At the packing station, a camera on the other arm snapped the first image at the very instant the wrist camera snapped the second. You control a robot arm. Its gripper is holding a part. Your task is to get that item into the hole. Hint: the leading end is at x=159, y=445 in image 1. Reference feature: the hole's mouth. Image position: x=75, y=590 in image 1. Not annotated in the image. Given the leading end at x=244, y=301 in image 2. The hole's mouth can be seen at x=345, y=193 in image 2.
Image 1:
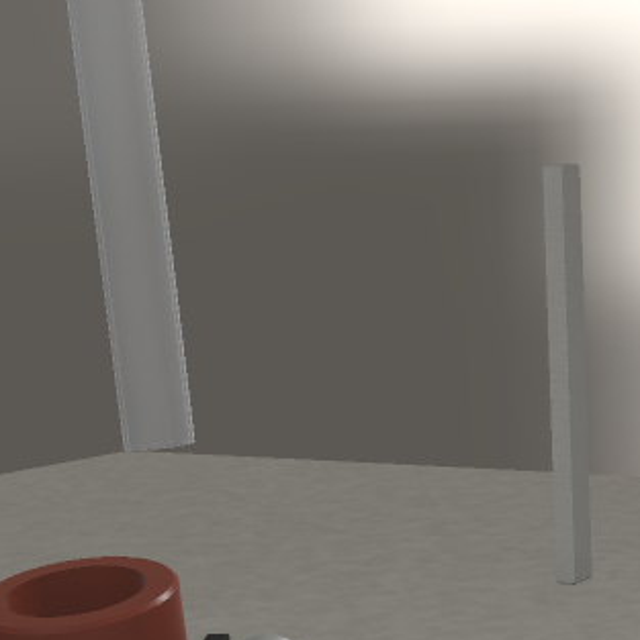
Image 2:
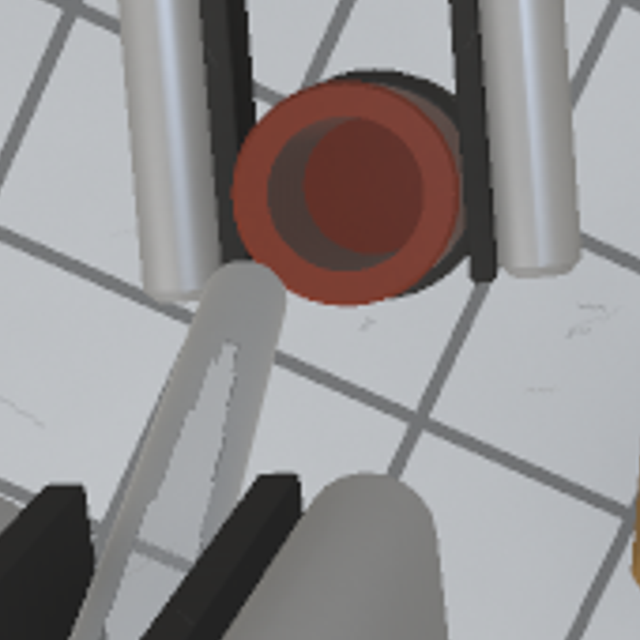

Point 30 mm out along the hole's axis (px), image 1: x=21, y=257
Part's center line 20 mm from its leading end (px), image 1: x=132, y=225
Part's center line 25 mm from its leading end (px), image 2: x=218, y=385
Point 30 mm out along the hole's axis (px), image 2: x=310, y=204
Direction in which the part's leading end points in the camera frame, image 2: [-0.11, -0.20, 0.97]
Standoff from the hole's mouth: 10.9 mm
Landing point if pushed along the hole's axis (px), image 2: x=260, y=292
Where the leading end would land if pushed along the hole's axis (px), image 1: x=175, y=557

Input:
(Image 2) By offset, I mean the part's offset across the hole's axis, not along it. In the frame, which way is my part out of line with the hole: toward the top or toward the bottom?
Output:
bottom

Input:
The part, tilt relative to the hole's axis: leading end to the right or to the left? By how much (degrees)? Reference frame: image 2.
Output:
Left, 2.4 degrees

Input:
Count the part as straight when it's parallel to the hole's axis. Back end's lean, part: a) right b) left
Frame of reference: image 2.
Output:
a

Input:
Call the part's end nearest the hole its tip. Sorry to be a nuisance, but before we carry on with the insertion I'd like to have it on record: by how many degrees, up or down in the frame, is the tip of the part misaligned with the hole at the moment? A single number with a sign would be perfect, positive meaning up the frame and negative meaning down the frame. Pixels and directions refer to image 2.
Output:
+9.5°

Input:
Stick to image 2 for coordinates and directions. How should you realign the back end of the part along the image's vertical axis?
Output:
Tilt it up

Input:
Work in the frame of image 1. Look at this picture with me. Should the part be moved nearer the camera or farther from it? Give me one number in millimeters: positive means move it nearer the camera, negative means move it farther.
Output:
+4.9 mm

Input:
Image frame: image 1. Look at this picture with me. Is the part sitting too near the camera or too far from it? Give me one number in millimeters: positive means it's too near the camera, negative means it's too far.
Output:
-4.9 mm
